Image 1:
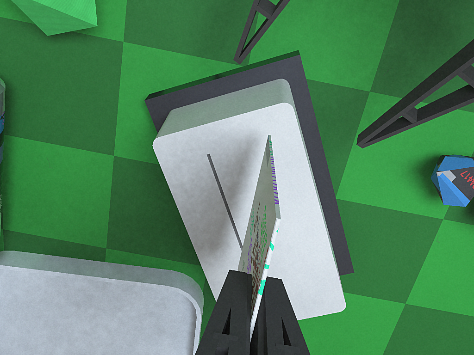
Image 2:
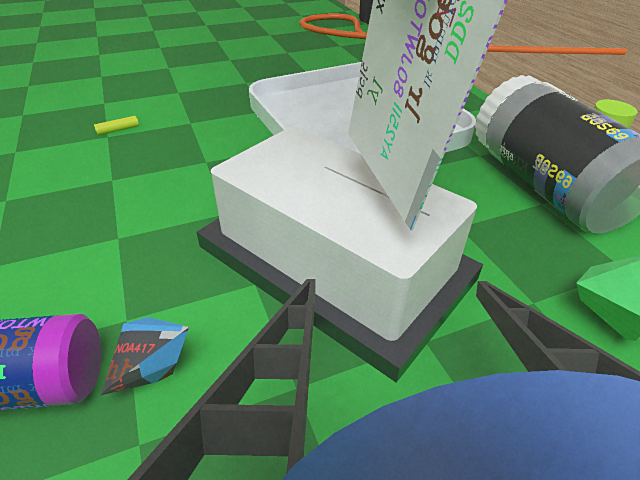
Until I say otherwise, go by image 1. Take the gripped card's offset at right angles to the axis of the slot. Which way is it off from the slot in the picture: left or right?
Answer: Right
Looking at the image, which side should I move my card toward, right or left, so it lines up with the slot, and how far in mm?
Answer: Left, 9.7 mm
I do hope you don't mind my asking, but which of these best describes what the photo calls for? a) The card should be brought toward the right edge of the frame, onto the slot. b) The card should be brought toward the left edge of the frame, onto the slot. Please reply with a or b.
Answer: b
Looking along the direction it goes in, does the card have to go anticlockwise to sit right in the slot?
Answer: Yes
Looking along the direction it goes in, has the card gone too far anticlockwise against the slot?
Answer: No
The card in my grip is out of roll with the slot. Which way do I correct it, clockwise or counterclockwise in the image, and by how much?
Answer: Counterclockwise, by 28°.
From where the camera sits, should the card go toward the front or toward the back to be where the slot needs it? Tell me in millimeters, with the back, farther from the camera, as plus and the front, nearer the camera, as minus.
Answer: +14.1 mm
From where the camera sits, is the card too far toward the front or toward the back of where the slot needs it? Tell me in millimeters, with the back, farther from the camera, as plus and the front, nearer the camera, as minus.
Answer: -14.1 mm
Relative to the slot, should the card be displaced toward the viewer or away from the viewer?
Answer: Away from the viewer
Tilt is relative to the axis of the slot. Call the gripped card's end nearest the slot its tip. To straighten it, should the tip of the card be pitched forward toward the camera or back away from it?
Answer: The tip should be pitched forward toward the camera.
